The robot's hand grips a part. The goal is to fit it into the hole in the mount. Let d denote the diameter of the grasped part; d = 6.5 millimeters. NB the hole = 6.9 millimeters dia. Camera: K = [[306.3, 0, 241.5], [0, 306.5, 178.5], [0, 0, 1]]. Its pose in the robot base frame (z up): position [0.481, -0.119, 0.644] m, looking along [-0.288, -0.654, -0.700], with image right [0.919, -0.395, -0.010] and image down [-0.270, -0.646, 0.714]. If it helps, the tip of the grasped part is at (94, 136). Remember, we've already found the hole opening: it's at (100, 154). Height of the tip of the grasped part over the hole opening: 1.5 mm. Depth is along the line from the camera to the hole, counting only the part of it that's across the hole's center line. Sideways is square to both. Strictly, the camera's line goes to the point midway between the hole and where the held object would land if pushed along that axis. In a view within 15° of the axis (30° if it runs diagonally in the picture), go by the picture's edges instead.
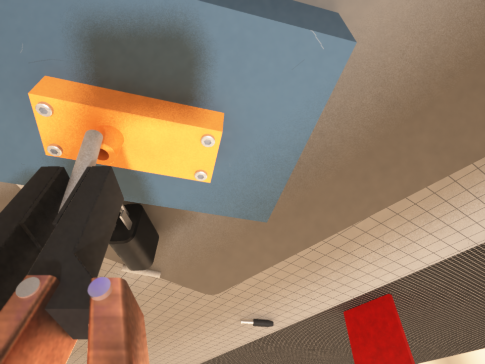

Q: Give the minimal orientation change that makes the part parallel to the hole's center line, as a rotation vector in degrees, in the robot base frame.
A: [-5, -6, 0]

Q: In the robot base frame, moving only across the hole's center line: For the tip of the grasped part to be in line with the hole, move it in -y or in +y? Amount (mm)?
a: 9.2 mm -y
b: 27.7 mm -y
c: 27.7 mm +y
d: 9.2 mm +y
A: a

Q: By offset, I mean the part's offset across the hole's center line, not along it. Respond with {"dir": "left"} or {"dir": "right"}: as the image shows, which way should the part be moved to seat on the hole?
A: {"dir": "right"}

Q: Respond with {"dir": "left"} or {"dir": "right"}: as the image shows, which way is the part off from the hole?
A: {"dir": "left"}

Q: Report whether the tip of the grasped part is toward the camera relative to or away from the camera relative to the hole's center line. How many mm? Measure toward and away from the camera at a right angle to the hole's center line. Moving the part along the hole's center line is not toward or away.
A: Toward, 9.4 mm

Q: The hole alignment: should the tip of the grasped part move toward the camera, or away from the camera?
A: Away

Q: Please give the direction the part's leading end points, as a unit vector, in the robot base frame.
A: [-0.10, 0.09, -0.99]

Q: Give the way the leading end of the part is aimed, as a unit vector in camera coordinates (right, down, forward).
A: [-0.12, -0.74, 0.66]

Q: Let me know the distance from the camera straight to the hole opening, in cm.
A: 14.2 cm

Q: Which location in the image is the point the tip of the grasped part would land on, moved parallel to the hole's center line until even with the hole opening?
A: (95, 133)

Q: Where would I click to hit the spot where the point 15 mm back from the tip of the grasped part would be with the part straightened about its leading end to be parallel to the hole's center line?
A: (79, 162)
